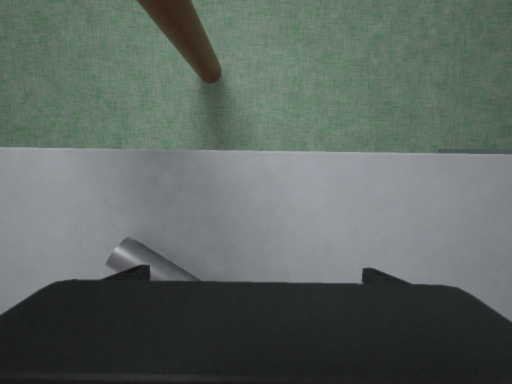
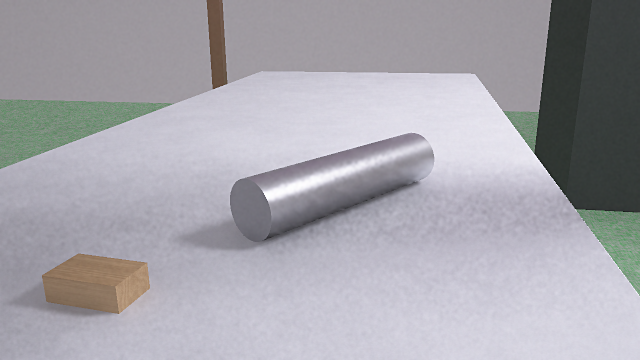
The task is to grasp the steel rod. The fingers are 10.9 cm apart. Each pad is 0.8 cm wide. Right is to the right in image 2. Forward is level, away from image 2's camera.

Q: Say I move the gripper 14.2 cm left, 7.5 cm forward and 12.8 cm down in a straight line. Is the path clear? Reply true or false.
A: true
